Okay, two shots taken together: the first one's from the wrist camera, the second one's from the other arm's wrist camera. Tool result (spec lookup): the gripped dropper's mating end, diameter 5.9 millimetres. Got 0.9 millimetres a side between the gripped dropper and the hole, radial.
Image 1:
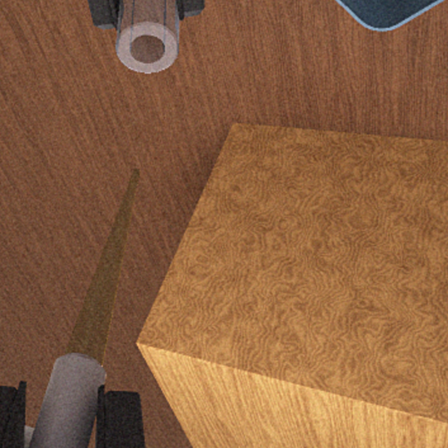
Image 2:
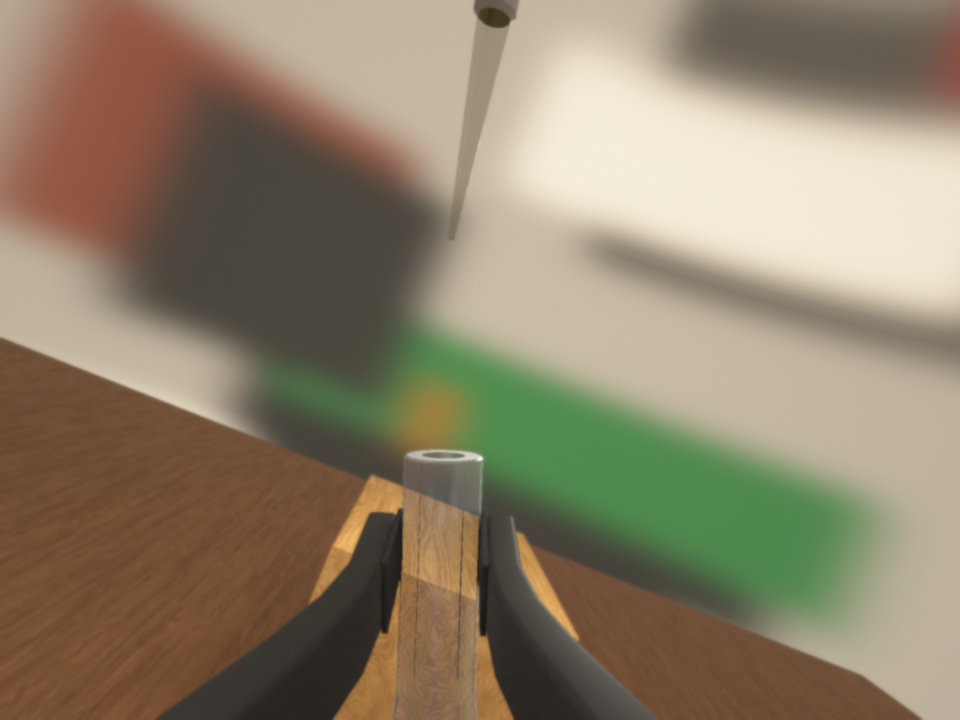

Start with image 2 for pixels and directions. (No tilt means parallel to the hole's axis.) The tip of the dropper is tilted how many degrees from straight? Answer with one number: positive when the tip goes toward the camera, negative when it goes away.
-3°
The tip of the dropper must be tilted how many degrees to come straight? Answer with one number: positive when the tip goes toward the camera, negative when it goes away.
+3°
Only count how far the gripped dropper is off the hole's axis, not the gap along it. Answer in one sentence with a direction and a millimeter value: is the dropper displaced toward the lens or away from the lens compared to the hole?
It is displaced 2.7 mm toward the lens.
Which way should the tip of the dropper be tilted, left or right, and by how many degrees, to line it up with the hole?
Right, 9 degrees
